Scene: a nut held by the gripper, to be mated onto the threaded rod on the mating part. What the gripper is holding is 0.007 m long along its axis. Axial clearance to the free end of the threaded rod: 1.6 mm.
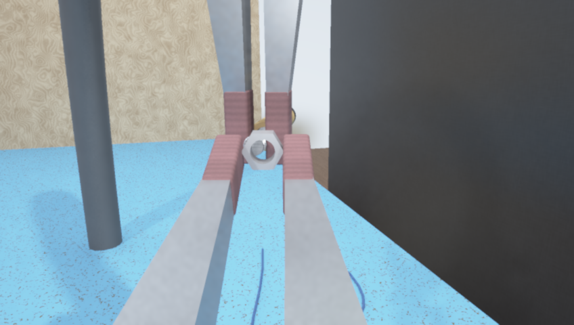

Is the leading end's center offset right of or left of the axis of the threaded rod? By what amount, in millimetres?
Right, 4.1 mm
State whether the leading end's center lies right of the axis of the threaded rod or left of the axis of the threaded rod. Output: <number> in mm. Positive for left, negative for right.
-4.1
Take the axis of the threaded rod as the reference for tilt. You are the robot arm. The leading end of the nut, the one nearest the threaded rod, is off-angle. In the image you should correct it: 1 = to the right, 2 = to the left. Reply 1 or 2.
1
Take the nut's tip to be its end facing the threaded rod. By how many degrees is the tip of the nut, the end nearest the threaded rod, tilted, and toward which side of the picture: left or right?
6.2° to the left
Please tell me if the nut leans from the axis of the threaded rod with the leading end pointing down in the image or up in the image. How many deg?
Up, 1.6°
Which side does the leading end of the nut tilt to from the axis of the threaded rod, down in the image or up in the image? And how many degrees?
Up, 1.6°
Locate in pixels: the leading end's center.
(263,147)
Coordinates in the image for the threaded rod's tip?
(253,146)
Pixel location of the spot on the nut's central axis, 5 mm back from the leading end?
(262,150)
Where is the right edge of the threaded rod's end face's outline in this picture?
(263,146)
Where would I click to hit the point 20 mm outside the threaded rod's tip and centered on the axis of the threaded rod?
(241,157)
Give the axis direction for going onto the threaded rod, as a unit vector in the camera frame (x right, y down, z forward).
[0.11, -0.23, 0.97]
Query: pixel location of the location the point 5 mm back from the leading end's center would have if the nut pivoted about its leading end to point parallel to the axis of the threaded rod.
(261,150)
